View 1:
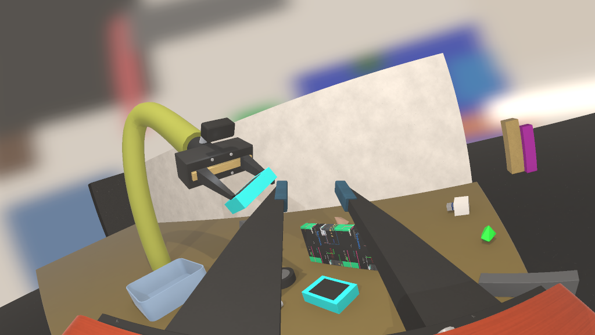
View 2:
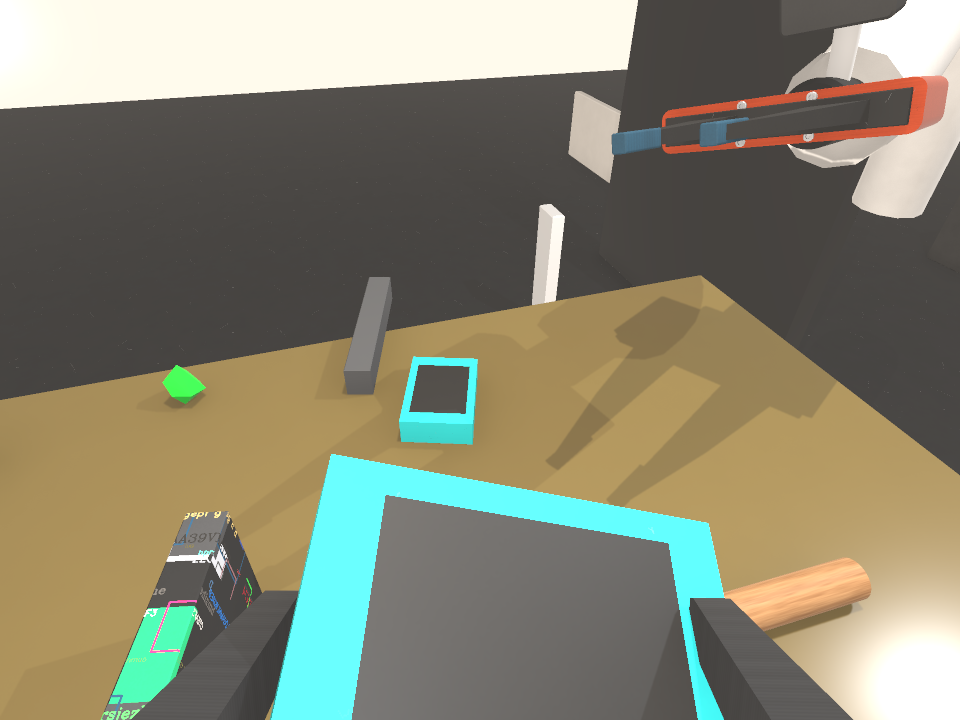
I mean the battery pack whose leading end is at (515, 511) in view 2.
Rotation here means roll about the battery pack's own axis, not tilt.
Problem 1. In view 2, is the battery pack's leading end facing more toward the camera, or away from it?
Away

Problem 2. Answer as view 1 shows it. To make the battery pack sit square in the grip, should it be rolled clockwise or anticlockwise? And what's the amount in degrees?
Clockwise, 19°

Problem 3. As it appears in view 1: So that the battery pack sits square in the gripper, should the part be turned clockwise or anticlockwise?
Clockwise

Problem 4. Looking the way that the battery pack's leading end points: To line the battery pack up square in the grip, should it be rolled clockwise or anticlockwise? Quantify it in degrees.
Anticlockwise, 19°
